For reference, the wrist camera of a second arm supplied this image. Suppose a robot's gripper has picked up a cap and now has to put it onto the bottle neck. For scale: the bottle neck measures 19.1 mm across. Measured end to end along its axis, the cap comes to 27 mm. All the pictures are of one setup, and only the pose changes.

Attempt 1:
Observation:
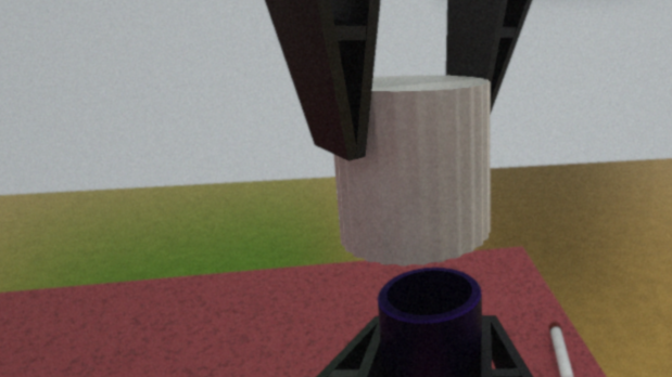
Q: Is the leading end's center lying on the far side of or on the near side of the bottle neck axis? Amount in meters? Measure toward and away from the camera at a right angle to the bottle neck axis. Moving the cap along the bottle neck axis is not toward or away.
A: 0.0014 m to the far side
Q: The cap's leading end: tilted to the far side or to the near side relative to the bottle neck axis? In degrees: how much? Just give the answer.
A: 0°

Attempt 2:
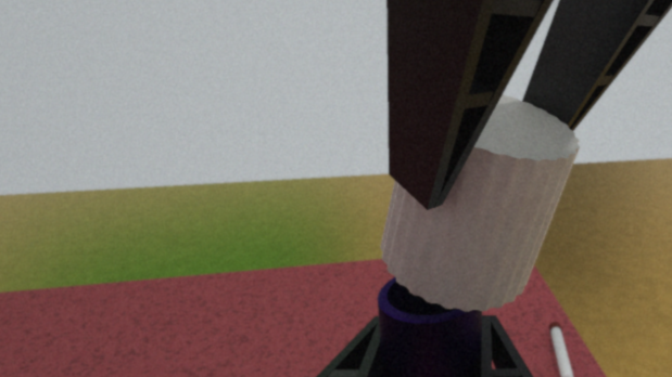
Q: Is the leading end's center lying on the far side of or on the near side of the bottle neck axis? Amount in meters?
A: 0.0022 m to the near side
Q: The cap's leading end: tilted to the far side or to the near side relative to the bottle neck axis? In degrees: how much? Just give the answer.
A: 12° to the far side

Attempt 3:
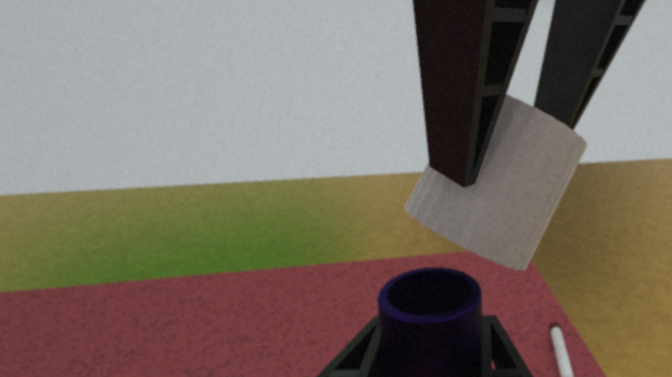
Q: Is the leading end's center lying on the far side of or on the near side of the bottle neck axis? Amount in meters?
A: 0.0071 m to the far side
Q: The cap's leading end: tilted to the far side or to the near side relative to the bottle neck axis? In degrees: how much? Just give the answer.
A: 15° to the near side

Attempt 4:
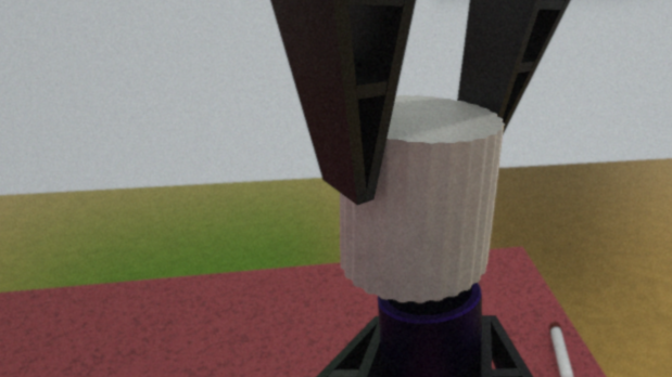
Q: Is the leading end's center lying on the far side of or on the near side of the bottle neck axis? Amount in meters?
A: 0.0015 m to the far side
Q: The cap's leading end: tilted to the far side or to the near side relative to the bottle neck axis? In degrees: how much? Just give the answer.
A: 7° to the far side

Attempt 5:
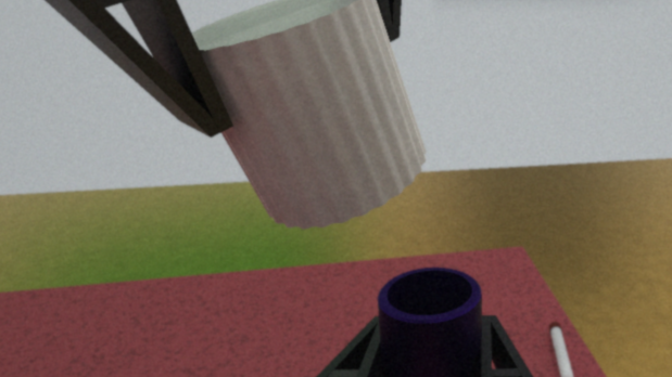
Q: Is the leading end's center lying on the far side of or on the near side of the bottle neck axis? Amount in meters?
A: 0.0015 m to the near side
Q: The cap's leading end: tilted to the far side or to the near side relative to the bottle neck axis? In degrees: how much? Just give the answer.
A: 14° to the far side

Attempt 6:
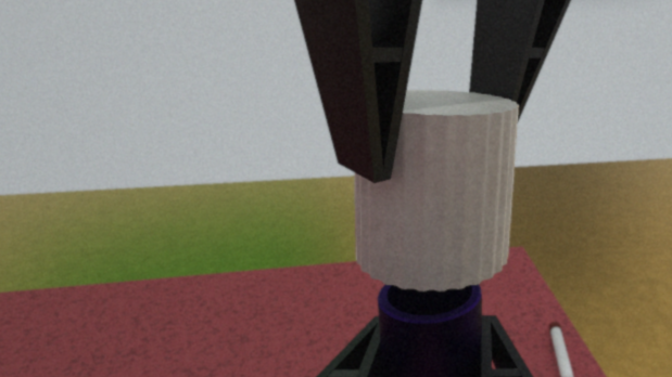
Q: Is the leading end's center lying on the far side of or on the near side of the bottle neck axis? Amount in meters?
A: 0.0016 m to the near side
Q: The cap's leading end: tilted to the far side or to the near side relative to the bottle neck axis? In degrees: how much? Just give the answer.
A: 1° to the far side

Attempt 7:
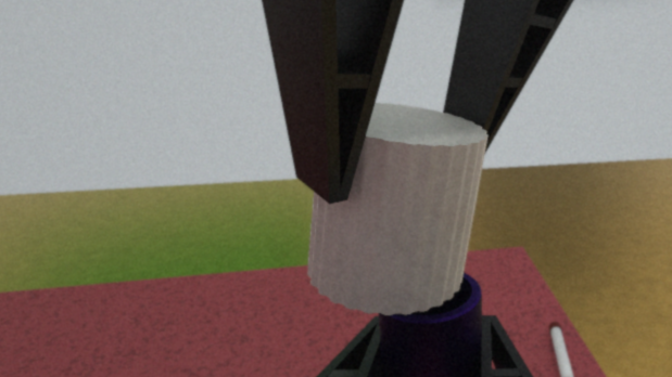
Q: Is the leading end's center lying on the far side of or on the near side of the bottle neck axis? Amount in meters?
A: 0.0015 m to the near side
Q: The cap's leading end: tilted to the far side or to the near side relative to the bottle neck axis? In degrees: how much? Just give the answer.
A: 3° to the far side
